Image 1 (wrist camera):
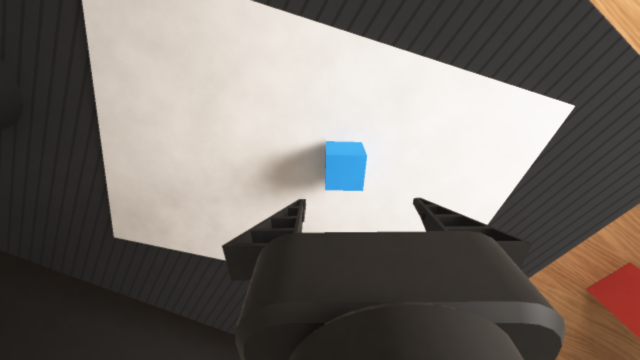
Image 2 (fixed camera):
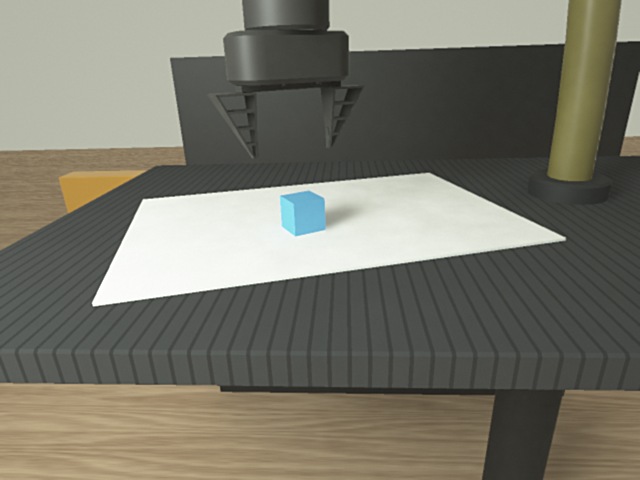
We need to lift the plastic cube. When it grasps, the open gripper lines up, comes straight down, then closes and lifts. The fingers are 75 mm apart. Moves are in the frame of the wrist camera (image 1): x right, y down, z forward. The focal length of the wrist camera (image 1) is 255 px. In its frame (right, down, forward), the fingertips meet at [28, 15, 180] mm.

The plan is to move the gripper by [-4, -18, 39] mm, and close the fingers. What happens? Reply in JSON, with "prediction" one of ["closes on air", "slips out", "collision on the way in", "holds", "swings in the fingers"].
{"prediction": "closes on air"}

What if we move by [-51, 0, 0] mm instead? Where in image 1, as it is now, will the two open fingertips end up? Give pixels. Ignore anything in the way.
[234, 201] and [340, 200]

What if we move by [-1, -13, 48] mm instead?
[307, 183] and [391, 182]
